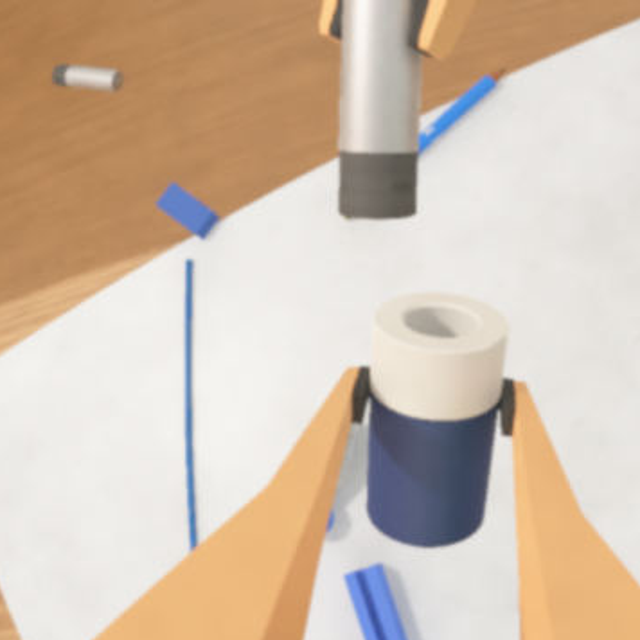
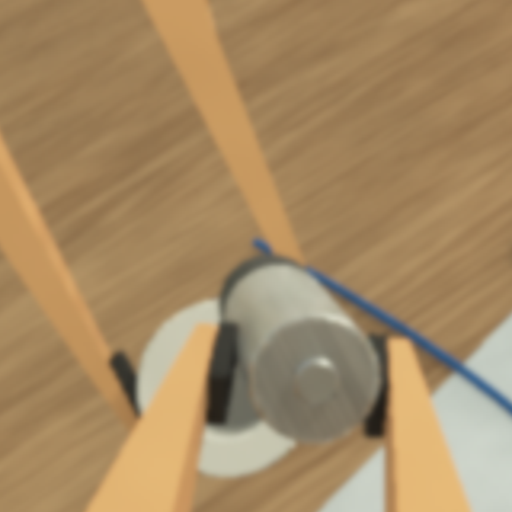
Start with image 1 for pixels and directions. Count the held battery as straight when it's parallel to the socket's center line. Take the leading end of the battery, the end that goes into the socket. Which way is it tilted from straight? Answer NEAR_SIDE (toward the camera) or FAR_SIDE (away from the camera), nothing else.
NEAR_SIDE
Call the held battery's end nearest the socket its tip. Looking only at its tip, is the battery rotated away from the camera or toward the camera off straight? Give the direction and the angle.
Toward the camera, 11°
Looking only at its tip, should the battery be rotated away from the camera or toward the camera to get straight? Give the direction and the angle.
Away from the camera, 11°
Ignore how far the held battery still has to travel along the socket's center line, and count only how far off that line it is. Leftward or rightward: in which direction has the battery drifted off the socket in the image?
Leftward
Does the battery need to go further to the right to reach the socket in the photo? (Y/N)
Y
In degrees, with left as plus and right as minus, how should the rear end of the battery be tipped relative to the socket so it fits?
-2°
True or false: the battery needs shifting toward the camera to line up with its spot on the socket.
False
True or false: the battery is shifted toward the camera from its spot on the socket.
True
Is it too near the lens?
Yes
